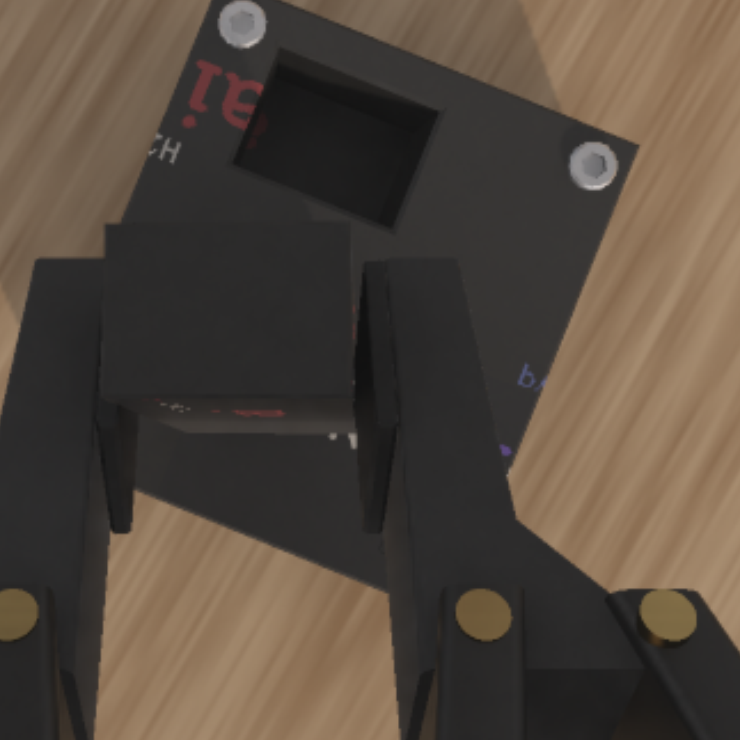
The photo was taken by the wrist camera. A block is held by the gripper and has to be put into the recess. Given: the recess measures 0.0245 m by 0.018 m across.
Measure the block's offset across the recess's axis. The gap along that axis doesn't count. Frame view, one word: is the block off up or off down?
down
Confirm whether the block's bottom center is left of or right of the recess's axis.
Left
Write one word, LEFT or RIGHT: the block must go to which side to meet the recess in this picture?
RIGHT
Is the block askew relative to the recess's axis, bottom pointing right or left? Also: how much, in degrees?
Right, 4.8°
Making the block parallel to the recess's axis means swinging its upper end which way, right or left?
Right
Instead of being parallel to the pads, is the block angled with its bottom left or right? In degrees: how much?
Right, 4.8°
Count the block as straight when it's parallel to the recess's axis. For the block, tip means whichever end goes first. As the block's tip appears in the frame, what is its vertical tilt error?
Tip tilted down
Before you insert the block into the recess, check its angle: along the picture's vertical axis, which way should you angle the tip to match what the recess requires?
Up
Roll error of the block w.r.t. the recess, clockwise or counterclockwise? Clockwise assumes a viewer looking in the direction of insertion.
Counterclockwise
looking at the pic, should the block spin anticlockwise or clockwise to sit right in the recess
clockwise
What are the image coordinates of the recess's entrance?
(336, 137)
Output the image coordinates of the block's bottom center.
(272, 374)
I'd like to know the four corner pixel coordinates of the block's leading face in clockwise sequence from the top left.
(191, 315), (355, 314), (356, 433), (189, 433)
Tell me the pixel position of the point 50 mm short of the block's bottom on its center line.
(239, 327)
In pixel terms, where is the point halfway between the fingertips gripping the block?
(246, 320)
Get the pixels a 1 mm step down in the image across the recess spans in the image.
7.1
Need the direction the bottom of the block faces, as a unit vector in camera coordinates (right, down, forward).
[0.08, 0.20, 0.98]
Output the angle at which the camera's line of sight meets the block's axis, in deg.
6.5°
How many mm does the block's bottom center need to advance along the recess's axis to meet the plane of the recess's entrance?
Can't tell exactly when looking along the axis: about 3 to 24 mm. A side view would settle it.
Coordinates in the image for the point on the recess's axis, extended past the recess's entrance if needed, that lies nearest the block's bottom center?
(340, 131)
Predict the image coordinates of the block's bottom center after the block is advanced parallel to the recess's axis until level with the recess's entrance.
(271, 369)
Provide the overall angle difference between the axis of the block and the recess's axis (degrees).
10.7°
